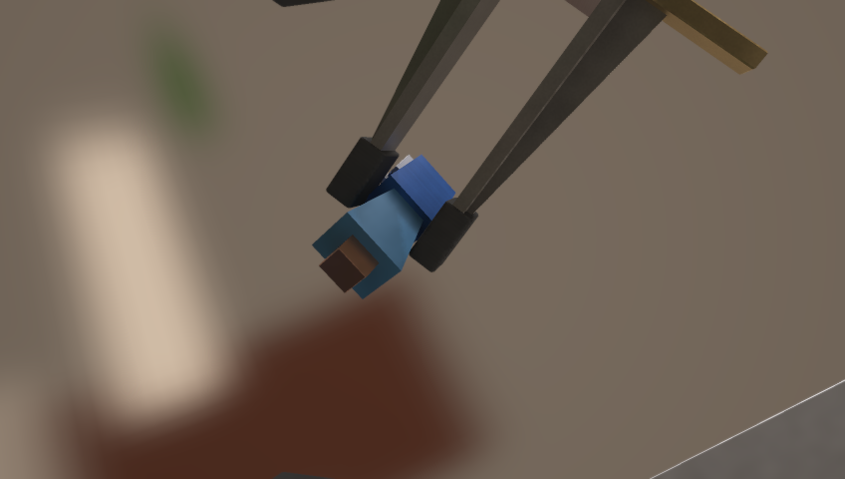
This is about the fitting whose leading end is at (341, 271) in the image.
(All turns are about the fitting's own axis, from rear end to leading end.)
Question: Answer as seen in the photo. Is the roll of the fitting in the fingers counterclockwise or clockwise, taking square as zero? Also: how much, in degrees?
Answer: Clockwise, 15°
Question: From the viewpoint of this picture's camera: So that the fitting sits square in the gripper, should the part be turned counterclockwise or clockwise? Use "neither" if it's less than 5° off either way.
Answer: Counterclockwise
